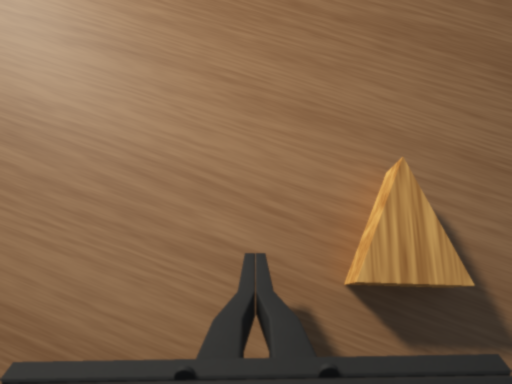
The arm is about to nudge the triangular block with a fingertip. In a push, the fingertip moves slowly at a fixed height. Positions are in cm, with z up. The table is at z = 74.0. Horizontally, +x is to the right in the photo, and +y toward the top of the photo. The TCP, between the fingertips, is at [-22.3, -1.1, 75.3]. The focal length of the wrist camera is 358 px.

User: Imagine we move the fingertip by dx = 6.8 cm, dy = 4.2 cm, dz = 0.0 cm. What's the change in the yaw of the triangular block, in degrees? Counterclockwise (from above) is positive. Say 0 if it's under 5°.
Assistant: -27

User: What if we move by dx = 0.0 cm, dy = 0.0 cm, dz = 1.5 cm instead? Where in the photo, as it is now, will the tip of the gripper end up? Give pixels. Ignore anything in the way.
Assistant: [255, 259]
